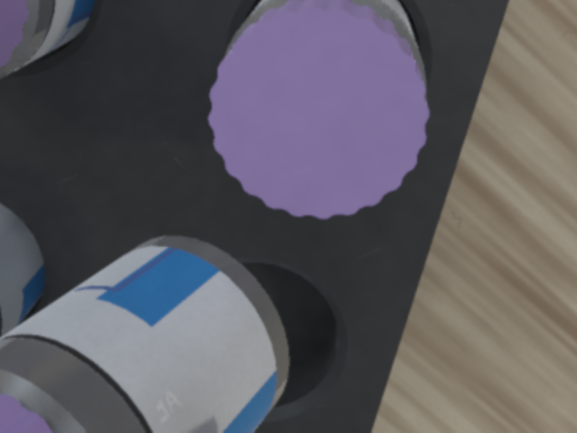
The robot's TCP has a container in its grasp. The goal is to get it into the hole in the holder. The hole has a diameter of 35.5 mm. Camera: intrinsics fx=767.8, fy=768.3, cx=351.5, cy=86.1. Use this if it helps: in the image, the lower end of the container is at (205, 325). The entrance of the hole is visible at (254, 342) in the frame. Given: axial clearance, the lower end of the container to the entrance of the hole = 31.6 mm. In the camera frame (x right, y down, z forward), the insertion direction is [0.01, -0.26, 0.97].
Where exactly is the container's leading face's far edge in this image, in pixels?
(191, 393)
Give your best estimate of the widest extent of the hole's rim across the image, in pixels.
168 px
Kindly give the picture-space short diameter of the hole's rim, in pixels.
146 px
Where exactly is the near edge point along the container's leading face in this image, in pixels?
(219, 251)
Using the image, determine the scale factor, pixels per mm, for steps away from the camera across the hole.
4.2
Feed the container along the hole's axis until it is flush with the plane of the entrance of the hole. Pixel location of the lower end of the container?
(235, 238)
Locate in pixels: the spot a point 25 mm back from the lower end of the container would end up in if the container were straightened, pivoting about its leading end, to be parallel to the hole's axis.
(168, 430)
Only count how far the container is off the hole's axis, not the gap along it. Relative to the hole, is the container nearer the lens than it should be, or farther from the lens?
Nearer
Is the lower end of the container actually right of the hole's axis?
no
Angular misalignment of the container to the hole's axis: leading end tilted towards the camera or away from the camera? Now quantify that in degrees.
towards, 8°
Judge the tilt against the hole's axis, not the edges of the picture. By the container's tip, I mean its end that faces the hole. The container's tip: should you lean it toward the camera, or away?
away
